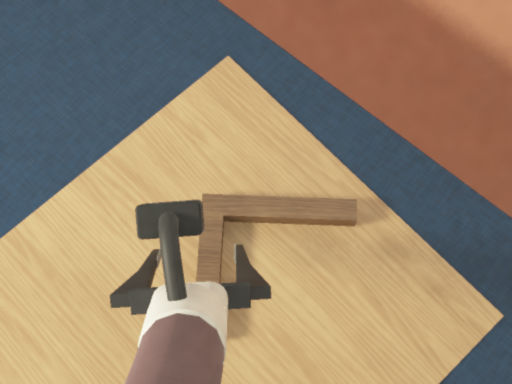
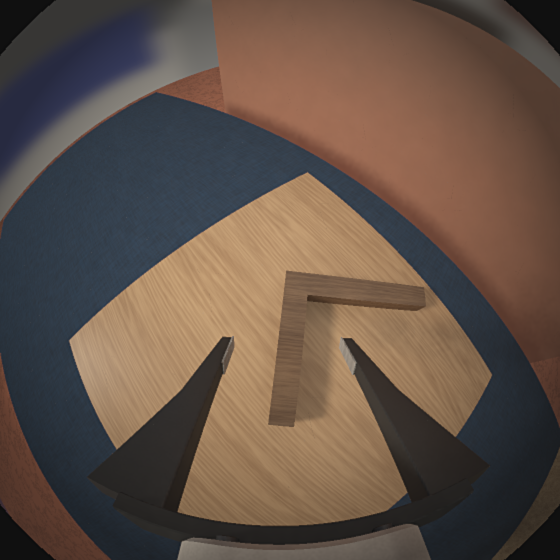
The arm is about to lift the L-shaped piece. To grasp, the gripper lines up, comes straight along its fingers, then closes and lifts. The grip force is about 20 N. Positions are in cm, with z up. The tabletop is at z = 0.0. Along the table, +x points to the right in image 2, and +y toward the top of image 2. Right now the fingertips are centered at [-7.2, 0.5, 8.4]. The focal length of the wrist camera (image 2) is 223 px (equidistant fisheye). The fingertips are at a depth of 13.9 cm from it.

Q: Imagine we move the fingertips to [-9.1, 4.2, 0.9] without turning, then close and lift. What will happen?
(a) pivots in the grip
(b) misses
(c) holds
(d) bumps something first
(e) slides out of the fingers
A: d

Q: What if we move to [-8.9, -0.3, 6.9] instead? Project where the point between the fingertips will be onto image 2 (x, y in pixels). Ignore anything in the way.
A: [262, 356]

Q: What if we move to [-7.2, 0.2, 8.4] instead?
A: [287, 347]

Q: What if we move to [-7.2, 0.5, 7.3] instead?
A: [286, 344]

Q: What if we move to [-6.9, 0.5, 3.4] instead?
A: [288, 349]
